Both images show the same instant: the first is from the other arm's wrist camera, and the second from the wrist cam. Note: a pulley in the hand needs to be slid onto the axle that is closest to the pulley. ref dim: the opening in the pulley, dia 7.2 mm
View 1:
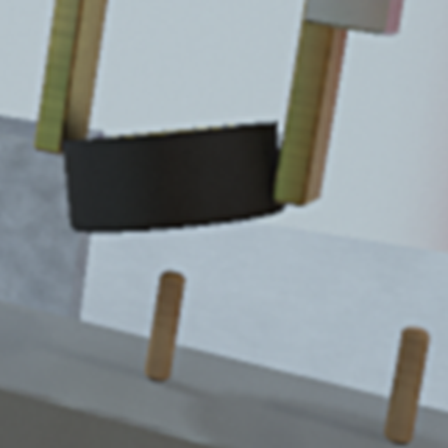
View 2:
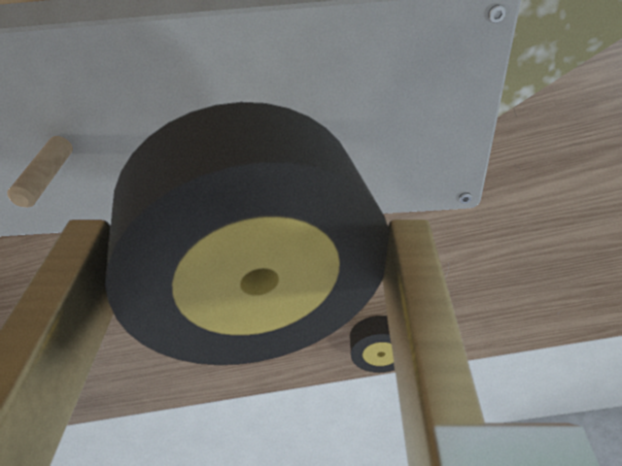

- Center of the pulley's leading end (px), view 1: (177, 219)
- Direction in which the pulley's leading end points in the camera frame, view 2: [-0.27, -0.65, 0.71]
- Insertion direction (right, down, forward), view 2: [0.00, -0.68, 0.74]
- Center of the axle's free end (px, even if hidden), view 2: (249, 185)
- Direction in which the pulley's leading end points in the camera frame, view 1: [0.09, 1.00, -0.03]
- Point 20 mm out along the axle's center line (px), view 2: (239, 243)
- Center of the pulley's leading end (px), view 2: (242, 211)
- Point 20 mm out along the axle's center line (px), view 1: (187, 190)

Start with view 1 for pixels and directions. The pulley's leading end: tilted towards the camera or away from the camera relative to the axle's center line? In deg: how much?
5 degrees towards

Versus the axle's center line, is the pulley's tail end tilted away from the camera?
Yes

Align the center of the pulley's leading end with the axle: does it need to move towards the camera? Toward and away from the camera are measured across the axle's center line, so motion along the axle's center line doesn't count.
No
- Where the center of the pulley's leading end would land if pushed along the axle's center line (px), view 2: (249, 175)
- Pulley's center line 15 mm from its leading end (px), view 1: (171, 156)
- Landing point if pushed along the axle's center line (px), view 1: (168, 274)
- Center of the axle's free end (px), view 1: (173, 272)

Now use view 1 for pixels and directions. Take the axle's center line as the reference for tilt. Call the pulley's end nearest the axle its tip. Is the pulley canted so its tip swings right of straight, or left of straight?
Right
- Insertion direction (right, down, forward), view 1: [-0.16, 0.99, 0.07]

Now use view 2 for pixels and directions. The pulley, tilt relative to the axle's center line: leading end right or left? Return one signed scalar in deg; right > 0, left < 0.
-15

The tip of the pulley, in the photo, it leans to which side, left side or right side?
left

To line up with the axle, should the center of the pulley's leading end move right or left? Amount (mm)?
0.5 mm right
